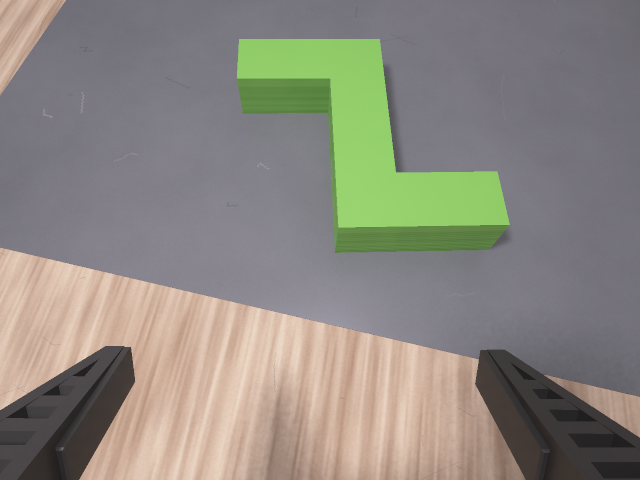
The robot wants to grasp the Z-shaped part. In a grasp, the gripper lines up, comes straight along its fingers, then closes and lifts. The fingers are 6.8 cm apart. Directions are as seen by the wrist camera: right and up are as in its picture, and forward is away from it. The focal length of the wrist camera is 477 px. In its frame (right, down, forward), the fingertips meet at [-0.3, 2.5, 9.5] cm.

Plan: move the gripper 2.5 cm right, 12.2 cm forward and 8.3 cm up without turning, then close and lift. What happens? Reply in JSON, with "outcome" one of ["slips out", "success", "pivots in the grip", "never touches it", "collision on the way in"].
{"outcome": "success"}

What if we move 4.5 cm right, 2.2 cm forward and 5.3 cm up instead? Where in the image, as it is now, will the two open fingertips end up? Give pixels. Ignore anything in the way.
[355, 120] and [630, 126]
